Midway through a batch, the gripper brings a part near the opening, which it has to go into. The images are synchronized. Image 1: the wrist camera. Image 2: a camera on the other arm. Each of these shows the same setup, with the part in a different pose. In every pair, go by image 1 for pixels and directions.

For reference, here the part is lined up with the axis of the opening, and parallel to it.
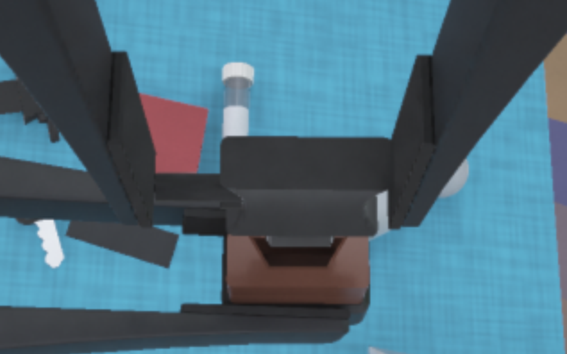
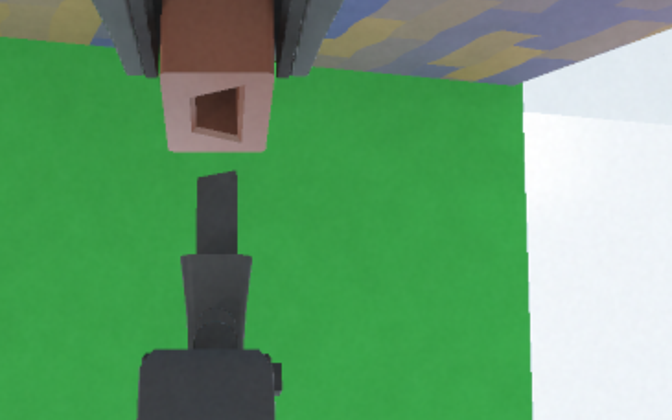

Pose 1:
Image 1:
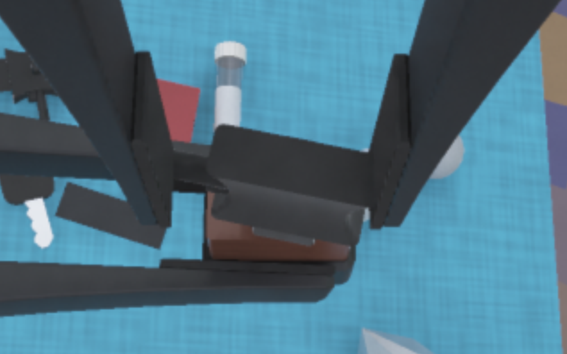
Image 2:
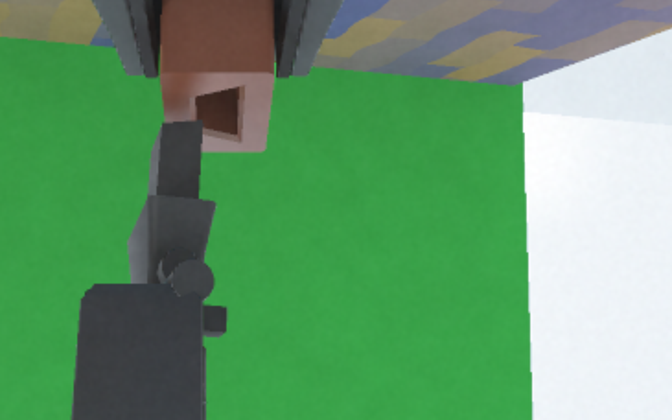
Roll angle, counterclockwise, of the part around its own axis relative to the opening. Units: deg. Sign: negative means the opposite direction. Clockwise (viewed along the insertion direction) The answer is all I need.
-11
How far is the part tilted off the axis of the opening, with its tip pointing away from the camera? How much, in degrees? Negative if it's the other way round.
2
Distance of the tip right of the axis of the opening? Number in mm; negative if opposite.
1.0

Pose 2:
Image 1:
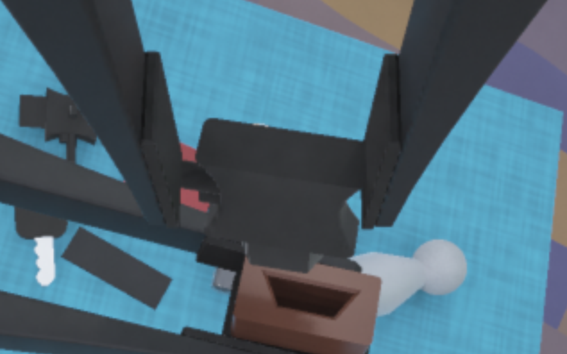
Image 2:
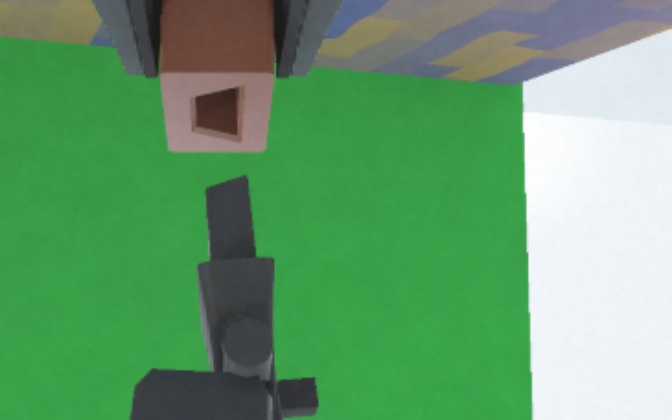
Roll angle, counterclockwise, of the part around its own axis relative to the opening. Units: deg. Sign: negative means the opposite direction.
0
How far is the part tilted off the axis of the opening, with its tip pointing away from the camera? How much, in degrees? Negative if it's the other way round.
-4
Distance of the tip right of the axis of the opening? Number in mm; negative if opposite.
-6.4

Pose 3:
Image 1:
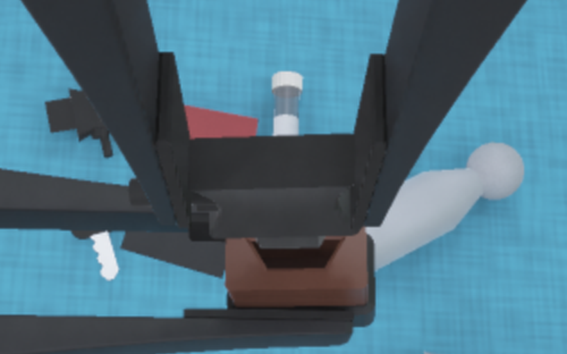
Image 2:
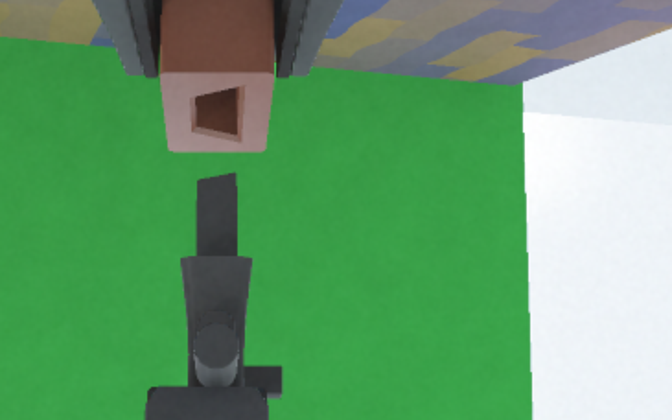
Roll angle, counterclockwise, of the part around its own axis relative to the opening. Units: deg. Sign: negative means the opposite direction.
0
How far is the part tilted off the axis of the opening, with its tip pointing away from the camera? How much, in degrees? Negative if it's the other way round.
0
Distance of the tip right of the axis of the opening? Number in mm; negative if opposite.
-0.2
